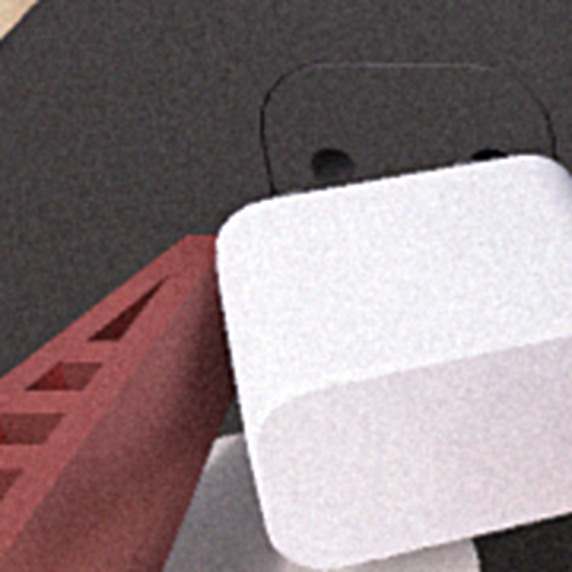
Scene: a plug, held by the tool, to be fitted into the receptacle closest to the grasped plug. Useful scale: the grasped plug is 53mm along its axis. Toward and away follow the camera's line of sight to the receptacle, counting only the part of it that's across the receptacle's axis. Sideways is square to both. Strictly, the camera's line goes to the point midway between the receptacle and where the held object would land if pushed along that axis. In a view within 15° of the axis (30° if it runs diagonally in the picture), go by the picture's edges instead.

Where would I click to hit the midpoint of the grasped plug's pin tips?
x=382, y=189

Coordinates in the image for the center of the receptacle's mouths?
x=412, y=168

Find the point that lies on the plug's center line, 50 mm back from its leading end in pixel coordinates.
x=467, y=431

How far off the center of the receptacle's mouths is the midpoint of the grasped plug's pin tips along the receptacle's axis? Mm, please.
10.1 mm

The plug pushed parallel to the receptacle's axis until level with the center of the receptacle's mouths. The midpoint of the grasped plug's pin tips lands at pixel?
x=401, y=149

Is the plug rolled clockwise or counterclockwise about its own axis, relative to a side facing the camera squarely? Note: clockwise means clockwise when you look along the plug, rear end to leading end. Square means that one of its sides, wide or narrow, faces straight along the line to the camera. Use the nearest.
clockwise

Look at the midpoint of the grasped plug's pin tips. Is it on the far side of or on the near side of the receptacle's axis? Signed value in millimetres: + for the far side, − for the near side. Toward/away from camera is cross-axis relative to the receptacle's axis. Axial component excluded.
-1.8

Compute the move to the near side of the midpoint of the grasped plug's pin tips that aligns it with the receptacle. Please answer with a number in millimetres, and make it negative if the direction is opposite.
-1.8

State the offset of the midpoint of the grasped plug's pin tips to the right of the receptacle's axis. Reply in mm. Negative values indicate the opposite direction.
-2.1

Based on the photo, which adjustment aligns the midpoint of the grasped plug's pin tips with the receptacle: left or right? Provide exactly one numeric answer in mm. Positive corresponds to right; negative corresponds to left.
+2.1
